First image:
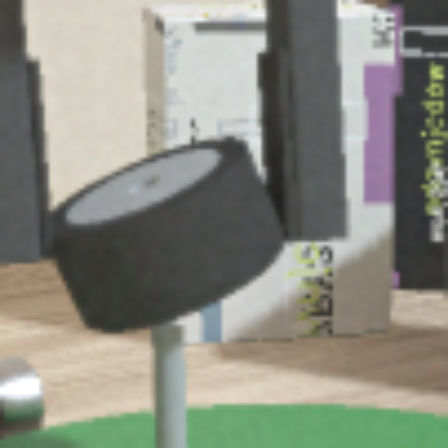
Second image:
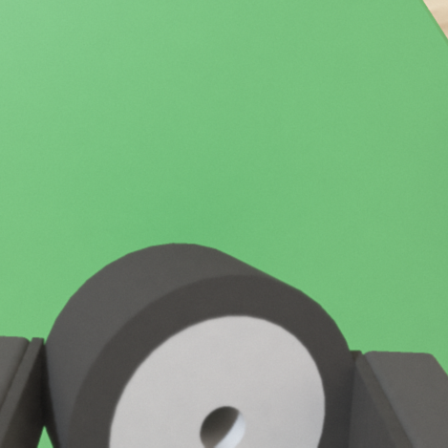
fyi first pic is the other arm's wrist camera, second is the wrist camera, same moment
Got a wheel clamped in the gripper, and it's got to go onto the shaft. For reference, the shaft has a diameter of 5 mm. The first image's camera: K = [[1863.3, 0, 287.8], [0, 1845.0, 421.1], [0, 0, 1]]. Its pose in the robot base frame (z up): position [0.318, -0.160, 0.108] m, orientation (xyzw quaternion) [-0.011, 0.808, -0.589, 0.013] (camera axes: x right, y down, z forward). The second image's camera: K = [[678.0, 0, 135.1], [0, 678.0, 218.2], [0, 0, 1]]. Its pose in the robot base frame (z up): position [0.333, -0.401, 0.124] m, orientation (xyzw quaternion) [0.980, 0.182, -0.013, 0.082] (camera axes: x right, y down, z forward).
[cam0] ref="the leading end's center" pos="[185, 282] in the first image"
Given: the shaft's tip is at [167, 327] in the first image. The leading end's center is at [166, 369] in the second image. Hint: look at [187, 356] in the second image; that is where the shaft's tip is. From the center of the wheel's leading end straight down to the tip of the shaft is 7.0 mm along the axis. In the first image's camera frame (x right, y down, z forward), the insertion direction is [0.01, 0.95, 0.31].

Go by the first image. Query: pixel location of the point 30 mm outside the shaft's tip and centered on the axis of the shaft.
[162, 130]
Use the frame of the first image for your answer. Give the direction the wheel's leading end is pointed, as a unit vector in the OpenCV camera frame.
[0.36, 0.85, 0.37]
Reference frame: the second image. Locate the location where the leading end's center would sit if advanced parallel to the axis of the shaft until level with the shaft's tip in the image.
[167, 350]
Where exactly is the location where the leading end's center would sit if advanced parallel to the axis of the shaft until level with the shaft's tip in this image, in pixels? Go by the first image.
[186, 327]
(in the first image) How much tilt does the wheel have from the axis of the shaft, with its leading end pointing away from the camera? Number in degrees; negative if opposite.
4
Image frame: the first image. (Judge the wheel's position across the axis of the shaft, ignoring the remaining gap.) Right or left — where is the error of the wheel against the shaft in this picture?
Right
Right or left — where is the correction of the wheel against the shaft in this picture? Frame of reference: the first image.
Left
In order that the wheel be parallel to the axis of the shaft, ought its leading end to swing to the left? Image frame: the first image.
yes
